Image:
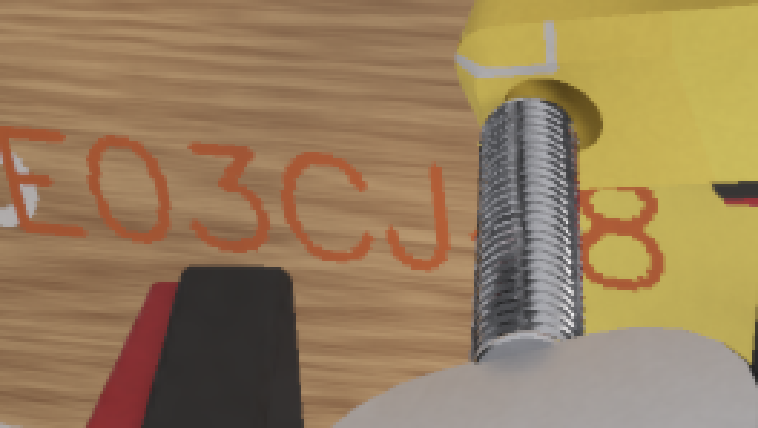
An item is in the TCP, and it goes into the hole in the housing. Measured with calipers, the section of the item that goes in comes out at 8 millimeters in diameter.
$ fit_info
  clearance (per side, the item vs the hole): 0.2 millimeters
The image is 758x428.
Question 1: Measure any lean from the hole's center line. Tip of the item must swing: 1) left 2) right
2

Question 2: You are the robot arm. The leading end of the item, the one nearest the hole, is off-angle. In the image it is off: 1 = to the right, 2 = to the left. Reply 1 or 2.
2

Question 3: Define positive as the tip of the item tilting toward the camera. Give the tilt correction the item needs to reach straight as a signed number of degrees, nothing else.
20.1

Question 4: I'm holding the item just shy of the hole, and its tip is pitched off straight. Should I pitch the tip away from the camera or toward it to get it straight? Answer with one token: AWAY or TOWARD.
TOWARD

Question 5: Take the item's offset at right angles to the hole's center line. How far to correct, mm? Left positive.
-1.3 mm

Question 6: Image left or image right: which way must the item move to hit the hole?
Image right
